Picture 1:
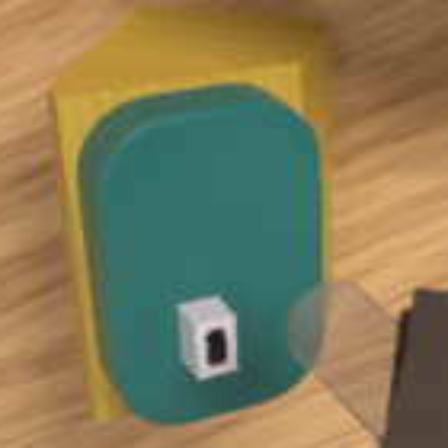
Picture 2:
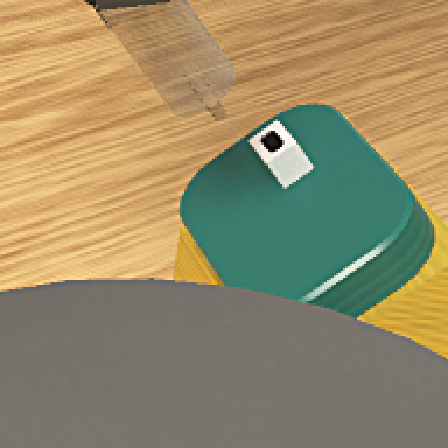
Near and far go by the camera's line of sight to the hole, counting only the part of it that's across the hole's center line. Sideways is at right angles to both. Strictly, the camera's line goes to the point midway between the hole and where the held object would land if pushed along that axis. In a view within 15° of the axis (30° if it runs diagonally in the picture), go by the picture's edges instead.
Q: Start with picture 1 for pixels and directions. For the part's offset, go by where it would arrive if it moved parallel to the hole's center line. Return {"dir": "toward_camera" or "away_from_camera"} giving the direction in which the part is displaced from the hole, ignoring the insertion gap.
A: {"dir": "toward_camera"}
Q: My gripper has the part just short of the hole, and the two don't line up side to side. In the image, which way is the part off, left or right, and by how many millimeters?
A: Right, 13.0 mm
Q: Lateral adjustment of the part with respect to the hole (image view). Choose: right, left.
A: Left
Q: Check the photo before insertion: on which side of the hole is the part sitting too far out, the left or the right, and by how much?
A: The right, 13.0 mm
